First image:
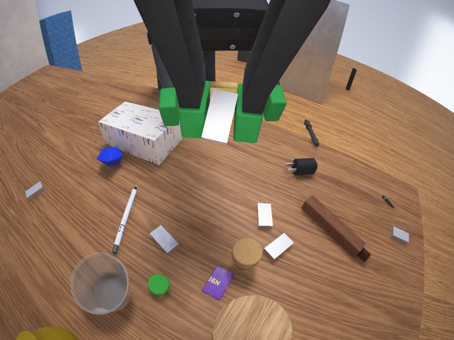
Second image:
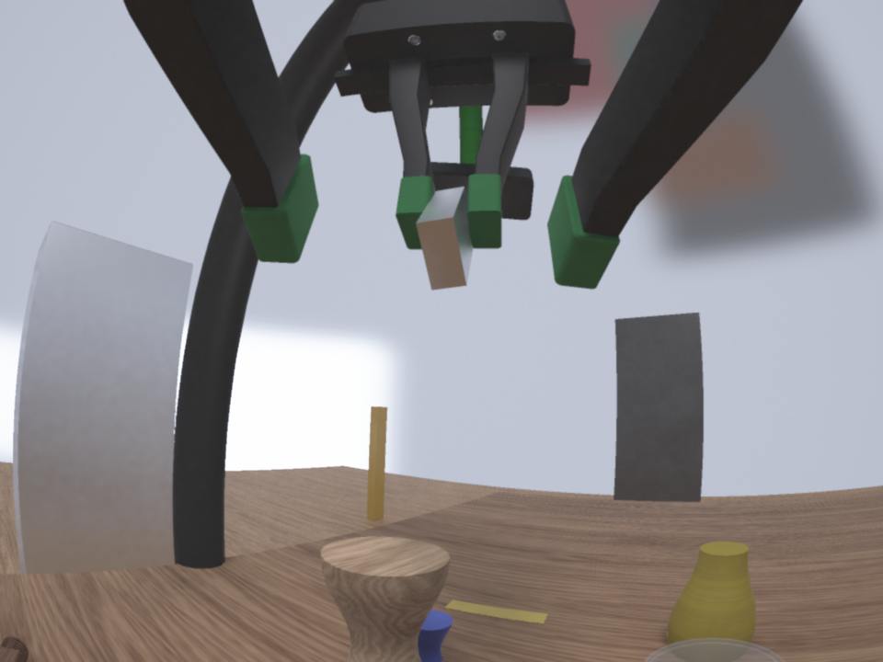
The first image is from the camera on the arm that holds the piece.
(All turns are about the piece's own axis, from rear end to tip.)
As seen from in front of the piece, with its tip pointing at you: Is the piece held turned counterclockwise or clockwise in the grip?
Counterclockwise
